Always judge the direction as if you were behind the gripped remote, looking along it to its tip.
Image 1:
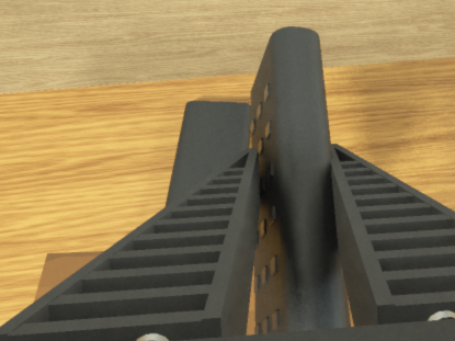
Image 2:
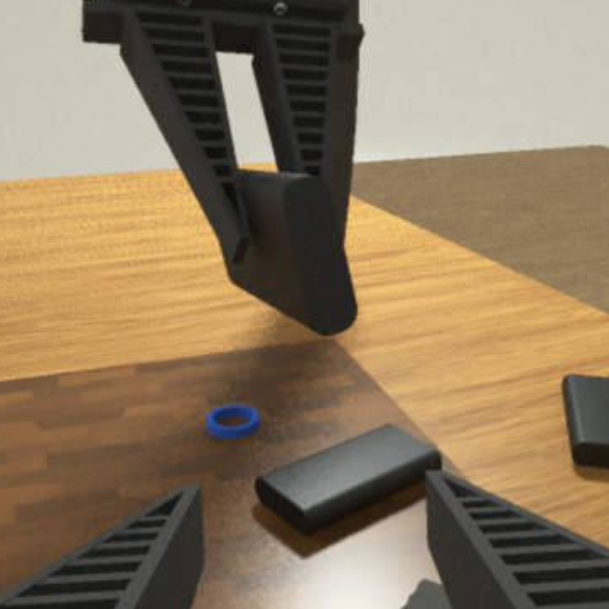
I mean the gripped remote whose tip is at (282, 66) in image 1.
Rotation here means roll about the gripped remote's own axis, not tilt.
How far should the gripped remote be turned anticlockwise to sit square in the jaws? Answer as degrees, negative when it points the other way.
15
